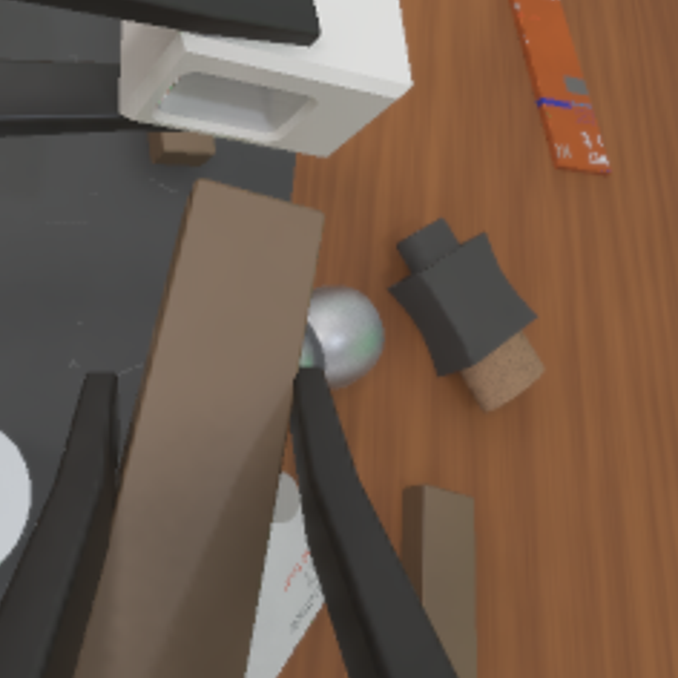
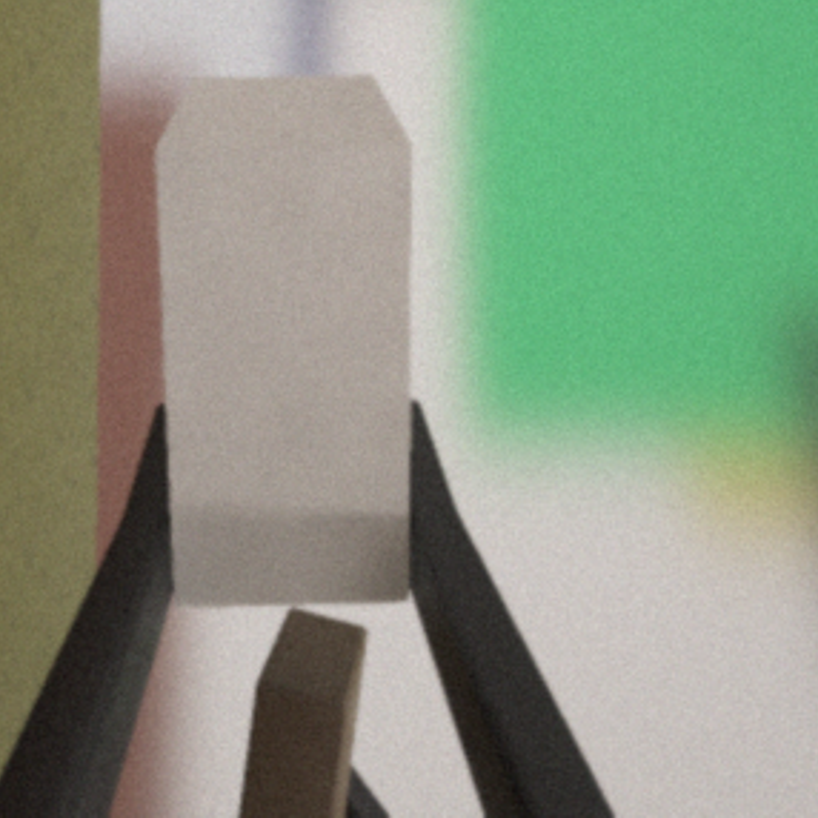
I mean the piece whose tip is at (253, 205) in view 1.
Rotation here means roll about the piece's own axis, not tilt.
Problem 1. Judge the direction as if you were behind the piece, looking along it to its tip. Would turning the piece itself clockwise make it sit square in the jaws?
no
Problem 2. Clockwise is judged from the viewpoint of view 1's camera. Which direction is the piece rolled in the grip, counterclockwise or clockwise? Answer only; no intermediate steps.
clockwise
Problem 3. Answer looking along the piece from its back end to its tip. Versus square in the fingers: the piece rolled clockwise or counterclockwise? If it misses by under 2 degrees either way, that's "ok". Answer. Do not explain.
clockwise
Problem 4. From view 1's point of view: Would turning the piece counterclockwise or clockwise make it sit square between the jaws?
counterclockwise
